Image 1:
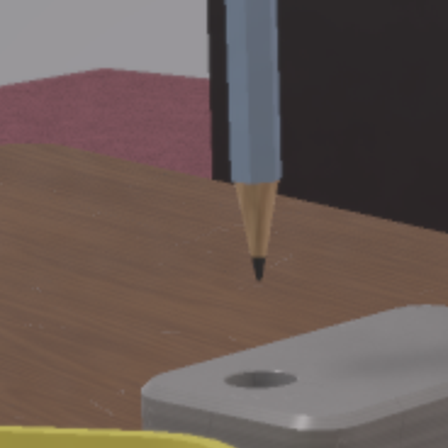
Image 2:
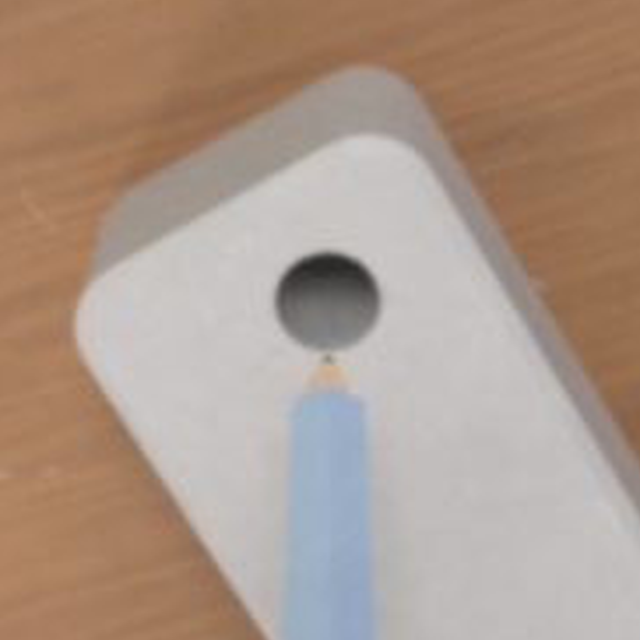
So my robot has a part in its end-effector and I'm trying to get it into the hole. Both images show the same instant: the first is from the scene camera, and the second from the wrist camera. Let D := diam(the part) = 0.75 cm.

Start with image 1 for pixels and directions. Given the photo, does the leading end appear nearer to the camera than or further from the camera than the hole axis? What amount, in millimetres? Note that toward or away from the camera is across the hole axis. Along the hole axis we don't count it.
0 mm
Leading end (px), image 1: (259, 280)
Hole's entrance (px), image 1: (260, 378)
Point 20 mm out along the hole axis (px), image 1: (256, 245)
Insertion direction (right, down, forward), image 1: [0.02, 0.98, 0.22]
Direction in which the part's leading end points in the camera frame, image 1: [0.03, 0.98, 0.22]
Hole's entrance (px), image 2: (328, 302)
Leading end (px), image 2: (328, 358)
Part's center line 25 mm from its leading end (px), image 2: (328, 466)
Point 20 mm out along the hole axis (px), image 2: (328, 377)
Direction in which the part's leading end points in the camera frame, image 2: [0.01, -0.28, 0.96]
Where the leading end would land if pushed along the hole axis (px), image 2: (328, 304)
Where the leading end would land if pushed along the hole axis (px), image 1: (262, 378)
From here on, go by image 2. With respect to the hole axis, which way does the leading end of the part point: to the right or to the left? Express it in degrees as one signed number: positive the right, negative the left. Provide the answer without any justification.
0.0
